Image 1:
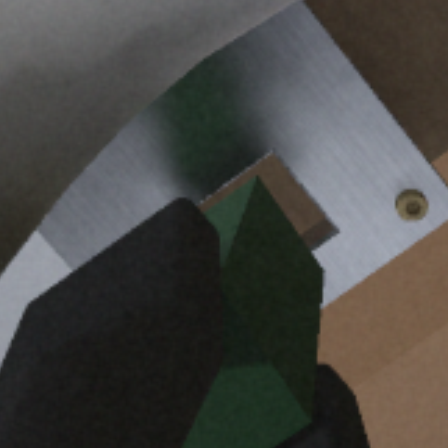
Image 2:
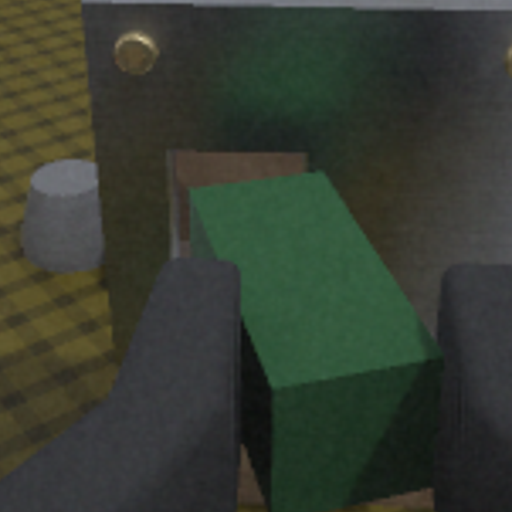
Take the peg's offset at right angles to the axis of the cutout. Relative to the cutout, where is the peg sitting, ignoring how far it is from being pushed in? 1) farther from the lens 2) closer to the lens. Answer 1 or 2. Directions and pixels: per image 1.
2
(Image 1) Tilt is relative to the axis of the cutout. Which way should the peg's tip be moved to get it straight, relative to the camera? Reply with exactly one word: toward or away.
toward
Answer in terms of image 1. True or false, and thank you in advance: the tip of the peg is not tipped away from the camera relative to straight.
False
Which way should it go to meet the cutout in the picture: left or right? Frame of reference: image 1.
Right
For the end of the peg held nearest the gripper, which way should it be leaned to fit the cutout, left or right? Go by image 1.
right
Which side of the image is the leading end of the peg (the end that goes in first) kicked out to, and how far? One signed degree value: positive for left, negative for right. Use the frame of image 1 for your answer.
-10°
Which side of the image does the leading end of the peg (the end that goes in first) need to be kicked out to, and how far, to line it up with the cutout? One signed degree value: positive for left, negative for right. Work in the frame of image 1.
10°
